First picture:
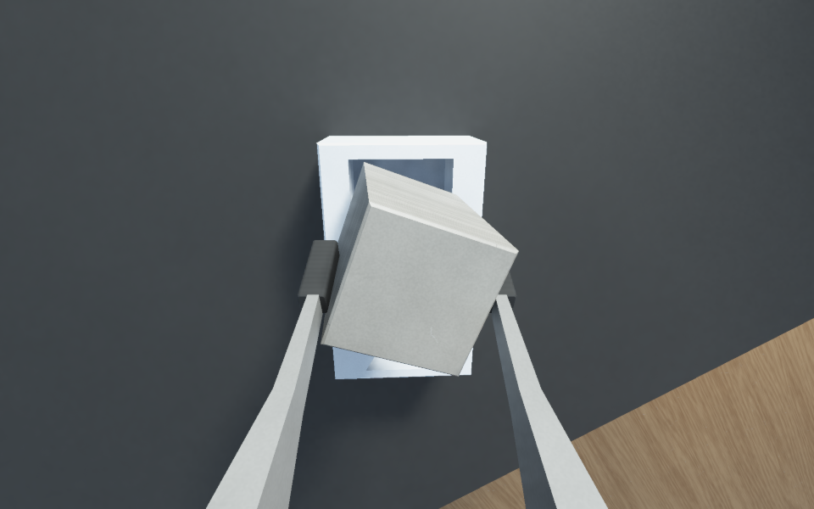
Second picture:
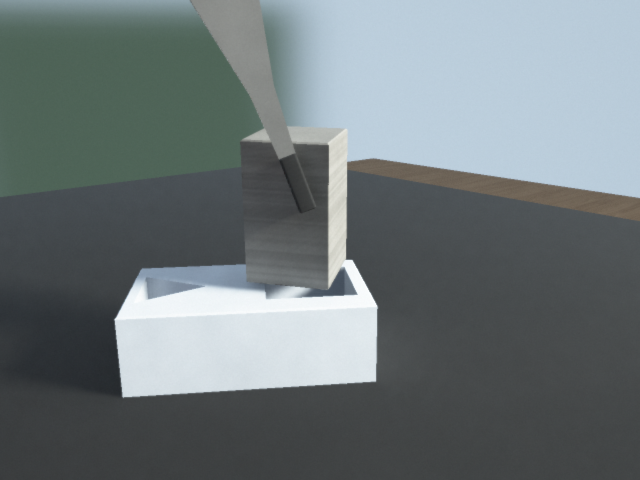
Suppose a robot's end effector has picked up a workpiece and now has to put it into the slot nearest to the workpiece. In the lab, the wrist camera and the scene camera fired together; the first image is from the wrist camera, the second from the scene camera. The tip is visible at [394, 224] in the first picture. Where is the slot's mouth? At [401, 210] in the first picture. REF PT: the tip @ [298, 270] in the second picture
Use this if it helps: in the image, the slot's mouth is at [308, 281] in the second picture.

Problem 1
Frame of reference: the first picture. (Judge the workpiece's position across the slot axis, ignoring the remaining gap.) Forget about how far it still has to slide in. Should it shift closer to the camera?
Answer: Yes

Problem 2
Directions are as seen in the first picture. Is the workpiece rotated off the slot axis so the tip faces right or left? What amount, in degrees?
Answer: 4° left

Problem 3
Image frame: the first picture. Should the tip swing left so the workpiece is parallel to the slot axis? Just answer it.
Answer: No

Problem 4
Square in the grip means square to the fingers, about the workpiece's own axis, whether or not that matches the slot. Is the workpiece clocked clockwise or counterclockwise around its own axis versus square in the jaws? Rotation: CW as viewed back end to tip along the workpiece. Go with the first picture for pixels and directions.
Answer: Clockwise

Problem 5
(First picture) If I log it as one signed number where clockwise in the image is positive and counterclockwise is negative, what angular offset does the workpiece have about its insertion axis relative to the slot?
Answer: 20°

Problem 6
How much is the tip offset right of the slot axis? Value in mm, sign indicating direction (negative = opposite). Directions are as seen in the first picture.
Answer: -4

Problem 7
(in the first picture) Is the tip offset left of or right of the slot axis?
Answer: Left
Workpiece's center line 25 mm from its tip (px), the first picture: [399, 240]
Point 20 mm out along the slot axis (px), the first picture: [403, 221]
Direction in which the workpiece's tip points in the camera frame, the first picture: [-0.12, -0.35, 0.93]
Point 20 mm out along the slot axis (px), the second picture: [307, 248]
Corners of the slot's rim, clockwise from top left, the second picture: [263, 270], [344, 266], [358, 295], [265, 299]
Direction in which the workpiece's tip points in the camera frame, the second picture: [0.00, 0.94, 0.34]
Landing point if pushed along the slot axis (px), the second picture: [298, 280]
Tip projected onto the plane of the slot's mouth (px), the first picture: [394, 220]

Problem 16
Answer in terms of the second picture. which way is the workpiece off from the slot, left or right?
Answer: left

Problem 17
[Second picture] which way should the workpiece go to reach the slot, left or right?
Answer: right

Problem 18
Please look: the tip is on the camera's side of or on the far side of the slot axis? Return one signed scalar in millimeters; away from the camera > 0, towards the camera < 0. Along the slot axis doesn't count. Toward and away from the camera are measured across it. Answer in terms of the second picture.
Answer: 3

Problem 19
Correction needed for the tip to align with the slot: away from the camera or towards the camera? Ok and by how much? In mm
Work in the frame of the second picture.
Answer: 3 mm towards
